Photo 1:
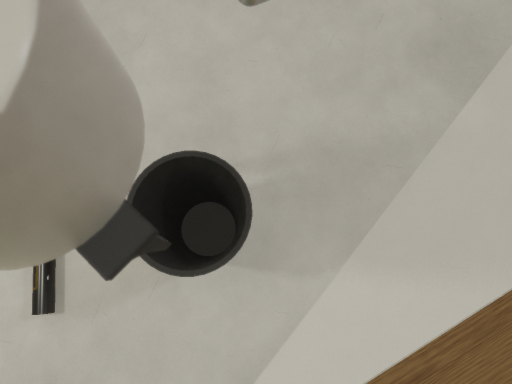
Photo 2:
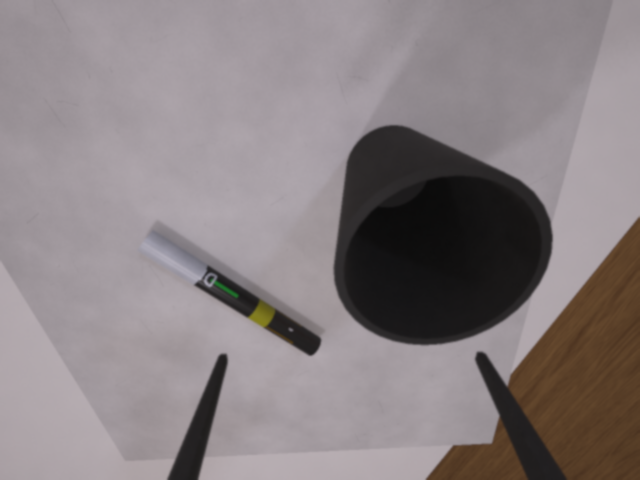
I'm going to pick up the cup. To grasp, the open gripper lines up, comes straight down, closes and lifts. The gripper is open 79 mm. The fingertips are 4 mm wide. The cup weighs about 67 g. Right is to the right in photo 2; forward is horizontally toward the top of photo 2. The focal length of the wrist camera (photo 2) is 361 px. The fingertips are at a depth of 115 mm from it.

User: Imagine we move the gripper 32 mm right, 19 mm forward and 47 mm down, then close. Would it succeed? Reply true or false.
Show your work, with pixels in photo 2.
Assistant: Open fingertips: (326, 232) and (521, 231)
Their height above the table: 75 mm
Way in: clear.
The fingers overlap it by 26 mm from their tips.
Width at the pads: 71 mm
Once gripped, the pads press on it head-on.
Weight: about 67 g
Center of mass: (407, 204), 3 mm horizontally from the middle of where it's gripped
The pads can hold that.
Answer: true

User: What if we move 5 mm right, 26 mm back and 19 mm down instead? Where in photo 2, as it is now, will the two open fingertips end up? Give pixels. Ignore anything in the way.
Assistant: (257, 365) and (455, 363)

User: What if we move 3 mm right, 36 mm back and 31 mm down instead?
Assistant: (259, 359) and (437, 357)

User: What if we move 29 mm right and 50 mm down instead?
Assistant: (317, 267) and (497, 266)
